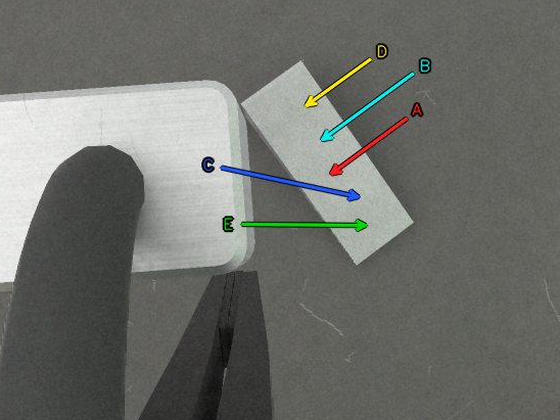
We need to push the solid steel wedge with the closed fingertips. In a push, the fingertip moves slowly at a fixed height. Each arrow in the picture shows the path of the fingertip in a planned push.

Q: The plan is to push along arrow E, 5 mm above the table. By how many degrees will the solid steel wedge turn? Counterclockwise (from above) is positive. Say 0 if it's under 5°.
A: 20
